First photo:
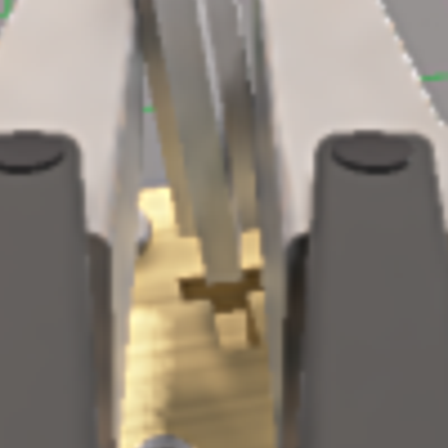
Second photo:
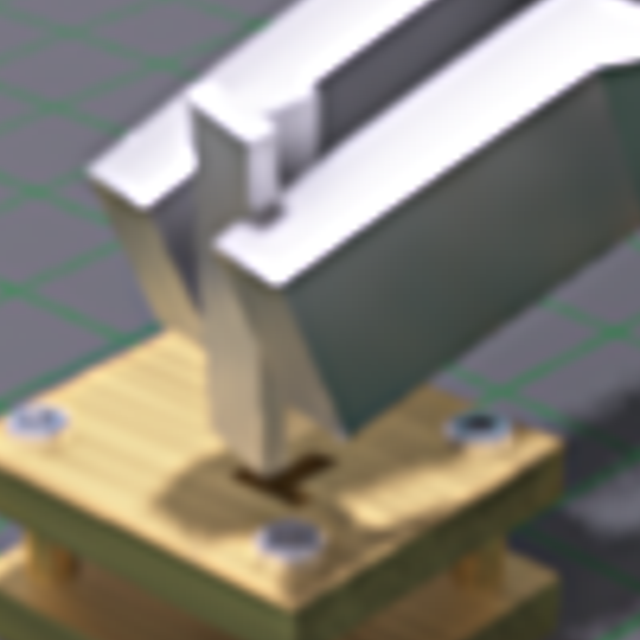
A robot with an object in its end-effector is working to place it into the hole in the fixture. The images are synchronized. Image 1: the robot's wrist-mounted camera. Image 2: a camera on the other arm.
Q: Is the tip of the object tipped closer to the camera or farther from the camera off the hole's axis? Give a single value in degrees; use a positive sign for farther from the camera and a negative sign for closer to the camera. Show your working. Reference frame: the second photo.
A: If it were straight, the object would be seen about 60° from end-on
It's seen about 50° from end-on
Its top leans 60 - 50 = 10° closer to the camera, so its tip points farther from the camera
Answer: 10

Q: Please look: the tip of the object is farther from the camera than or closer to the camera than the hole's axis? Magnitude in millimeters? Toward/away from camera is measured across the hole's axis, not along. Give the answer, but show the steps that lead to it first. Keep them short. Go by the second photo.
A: The second photo: tip at (274, 433), hole at (294, 474)
The first photo: tip at (224, 247), hole at (232, 309)
Let g be the gap along the axis, d the offset away from the second photo's camera, and s the offset to the right in the second photo
s ≈ -1.6 mm
In the second photo it looks 3.6 mm out along the axis: 0.85 g + 0.52 d = 3.6
In the first photo it looks -0.8 mm across the axis (right is positive): 0.84 d - 0.54 s = -0.8
Solving: g = 5.4 mm, d = -2.0 mm
Answer: Closer, 2.0 mm

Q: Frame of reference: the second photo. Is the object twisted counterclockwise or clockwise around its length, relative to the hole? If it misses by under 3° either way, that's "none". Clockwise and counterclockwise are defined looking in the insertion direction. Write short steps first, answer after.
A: Across its tip, its midline runs from (235, 453) to (312, 415)
Matched to the hole, that would run from (241, 457) to (306, 411)
So it's rolled about 11° clockwise
Answer: Clockwise

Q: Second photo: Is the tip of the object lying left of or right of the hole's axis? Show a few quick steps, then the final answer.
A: Tip at (274, 433), hole at (294, 474)
Gap along the axis ≈ 5.4 mm
Pushed straight in, it lands at (276, 486)
Its miss has a component of 18.5 px left
Scale that way ≈ 11.36 px/mm
Offset = 18.5 / 11.36 = 1.6 mm
Answer: Left
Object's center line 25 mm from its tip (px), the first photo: (185, 20)
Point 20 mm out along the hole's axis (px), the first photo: (235, 154)
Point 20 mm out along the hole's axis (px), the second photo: (288, 274)
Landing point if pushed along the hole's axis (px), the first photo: (223, 286)
